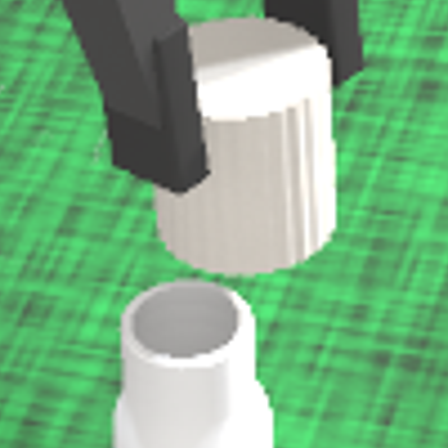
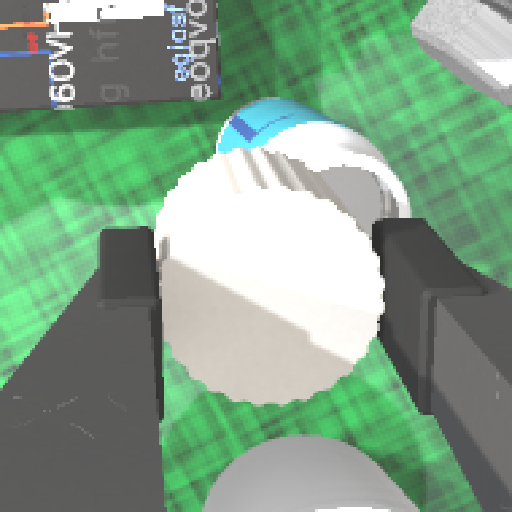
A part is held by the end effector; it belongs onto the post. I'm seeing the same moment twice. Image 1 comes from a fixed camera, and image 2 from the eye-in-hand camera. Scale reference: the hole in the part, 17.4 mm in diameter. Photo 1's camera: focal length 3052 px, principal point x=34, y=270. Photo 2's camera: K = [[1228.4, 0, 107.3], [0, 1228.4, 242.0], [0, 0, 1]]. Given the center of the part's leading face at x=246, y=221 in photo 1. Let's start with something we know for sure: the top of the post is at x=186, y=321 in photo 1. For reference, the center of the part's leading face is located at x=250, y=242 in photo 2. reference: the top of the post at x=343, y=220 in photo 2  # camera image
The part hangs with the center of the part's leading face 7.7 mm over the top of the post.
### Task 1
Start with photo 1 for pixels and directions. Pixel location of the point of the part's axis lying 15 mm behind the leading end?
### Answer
x=239, y=118

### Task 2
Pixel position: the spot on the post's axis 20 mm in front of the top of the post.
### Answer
x=178, y=191

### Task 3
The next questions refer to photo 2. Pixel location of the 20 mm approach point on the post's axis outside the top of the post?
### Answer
x=379, y=253

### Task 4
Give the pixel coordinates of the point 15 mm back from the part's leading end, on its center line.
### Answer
x=262, y=278

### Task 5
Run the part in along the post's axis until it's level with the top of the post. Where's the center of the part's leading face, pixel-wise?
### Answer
x=243, y=229

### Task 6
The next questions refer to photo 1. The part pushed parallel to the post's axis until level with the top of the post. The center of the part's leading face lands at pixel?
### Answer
x=248, y=270

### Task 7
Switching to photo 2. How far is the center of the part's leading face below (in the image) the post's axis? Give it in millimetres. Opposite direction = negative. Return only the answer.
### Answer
1

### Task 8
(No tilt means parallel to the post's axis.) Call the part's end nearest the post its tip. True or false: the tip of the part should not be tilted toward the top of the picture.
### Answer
True

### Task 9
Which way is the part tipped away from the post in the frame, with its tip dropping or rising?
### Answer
rising

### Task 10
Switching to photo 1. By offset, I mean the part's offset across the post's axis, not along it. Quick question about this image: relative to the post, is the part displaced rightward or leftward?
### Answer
It's displaced rightward.
